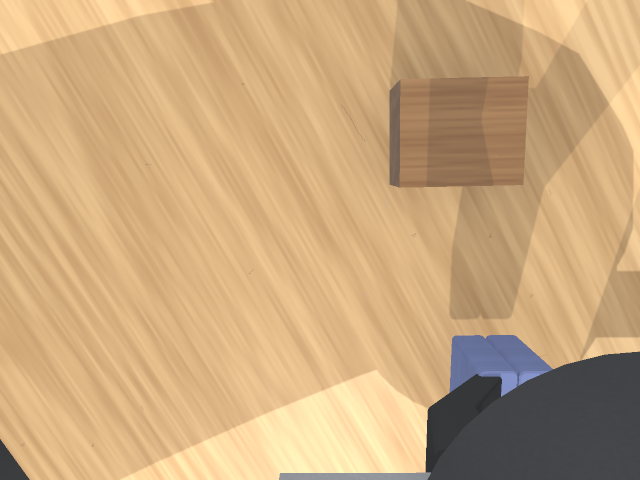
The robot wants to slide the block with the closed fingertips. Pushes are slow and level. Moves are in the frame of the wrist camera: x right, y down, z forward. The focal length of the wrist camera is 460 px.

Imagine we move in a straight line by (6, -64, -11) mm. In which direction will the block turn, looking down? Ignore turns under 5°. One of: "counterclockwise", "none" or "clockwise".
counterclockwise

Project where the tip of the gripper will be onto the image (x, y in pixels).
(515, 168)

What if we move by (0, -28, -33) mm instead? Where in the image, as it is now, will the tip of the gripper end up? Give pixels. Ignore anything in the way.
(528, 298)
